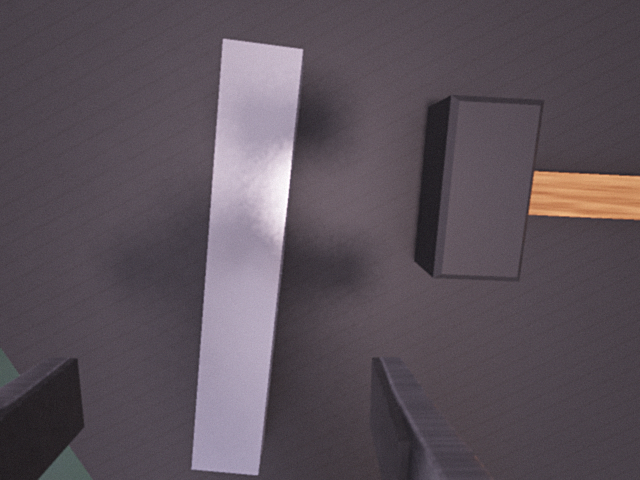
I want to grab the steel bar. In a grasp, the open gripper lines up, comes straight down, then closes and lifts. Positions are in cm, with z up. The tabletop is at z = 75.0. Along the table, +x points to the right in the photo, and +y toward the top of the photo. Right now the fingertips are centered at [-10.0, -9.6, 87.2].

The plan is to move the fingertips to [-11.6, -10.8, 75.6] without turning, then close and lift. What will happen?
It swings in the fingers, since they grip too far from its center of mass.
